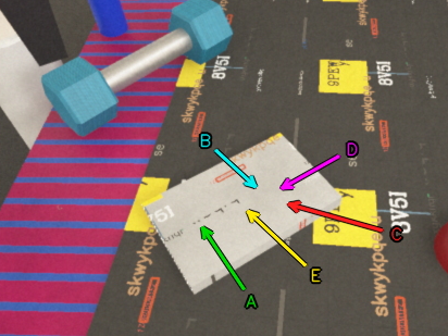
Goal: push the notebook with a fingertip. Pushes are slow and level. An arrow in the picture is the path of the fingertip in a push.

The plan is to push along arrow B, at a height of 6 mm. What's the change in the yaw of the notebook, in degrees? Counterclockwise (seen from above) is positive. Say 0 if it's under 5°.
-17
